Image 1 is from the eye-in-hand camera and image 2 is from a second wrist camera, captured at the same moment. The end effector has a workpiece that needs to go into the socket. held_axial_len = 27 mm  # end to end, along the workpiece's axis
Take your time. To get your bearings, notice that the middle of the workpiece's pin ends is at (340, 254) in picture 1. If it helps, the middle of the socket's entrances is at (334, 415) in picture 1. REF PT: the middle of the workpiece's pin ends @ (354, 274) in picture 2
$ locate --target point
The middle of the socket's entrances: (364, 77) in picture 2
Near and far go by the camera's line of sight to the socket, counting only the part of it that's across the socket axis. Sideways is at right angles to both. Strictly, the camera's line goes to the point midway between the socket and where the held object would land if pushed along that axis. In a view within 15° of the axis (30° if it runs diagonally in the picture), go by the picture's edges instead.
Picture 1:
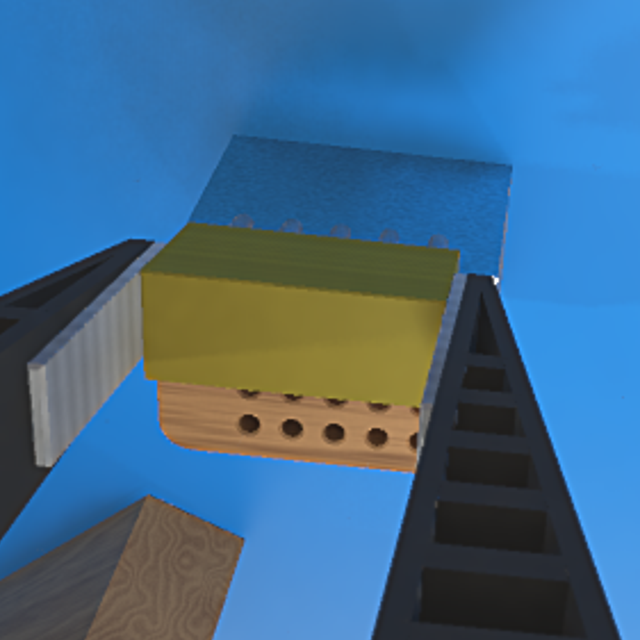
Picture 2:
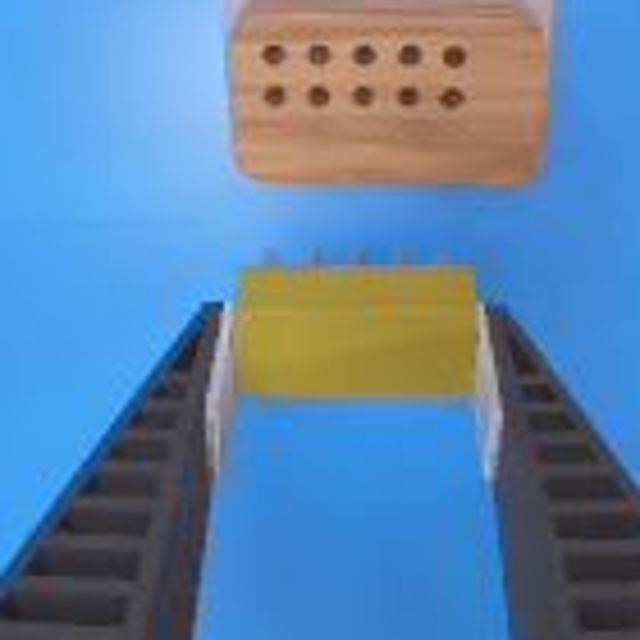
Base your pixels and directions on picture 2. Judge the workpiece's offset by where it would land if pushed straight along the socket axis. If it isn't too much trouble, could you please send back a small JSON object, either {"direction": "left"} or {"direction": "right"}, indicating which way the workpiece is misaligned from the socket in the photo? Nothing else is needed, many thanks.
{"direction": "left"}

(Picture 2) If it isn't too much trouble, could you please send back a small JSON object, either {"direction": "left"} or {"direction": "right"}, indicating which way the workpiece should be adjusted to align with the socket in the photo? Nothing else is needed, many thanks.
{"direction": "right"}

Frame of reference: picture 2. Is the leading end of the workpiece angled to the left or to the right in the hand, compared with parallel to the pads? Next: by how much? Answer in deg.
0°

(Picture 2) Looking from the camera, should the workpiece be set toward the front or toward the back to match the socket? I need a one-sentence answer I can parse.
It should be set toward the front.
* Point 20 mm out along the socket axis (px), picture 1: (303, 492)
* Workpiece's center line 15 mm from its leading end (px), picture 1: (315, 299)
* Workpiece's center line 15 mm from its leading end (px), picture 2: (354, 318)
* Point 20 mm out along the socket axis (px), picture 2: (364, 120)
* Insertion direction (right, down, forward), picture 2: [0.02, -0.55, 0.84]
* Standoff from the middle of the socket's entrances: 7.0 mm
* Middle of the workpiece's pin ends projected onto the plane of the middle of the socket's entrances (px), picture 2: (354, 256)
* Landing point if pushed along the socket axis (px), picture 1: (350, 236)
